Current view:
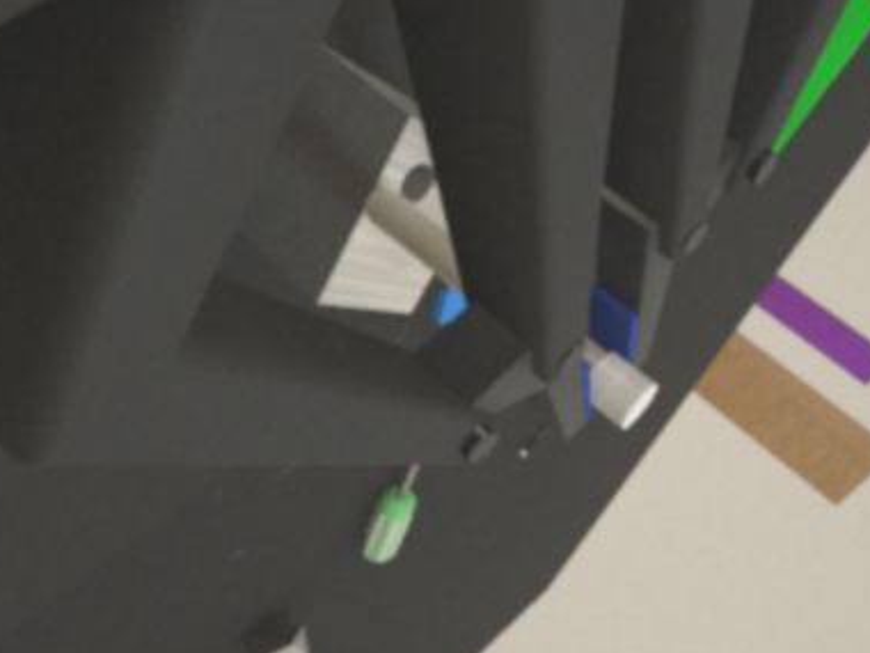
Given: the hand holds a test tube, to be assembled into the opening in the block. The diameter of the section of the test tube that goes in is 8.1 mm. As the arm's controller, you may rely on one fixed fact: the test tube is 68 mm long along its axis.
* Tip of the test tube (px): (379,204)
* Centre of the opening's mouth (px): (418,184)
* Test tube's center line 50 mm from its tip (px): (564,348)
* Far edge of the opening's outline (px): (428,193)
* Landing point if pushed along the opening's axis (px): (376,201)
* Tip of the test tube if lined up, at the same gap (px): (422,187)
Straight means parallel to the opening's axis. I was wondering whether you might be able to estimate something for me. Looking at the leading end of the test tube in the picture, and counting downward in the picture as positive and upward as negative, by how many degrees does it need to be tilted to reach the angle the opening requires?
-2°
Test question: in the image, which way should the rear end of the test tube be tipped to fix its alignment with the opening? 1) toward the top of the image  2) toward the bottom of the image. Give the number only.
2
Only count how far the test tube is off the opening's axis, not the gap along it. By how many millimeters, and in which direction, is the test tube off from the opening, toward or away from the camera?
6.9 mm toward the camera
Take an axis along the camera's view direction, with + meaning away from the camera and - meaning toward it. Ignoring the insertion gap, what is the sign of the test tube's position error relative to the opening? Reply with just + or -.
-
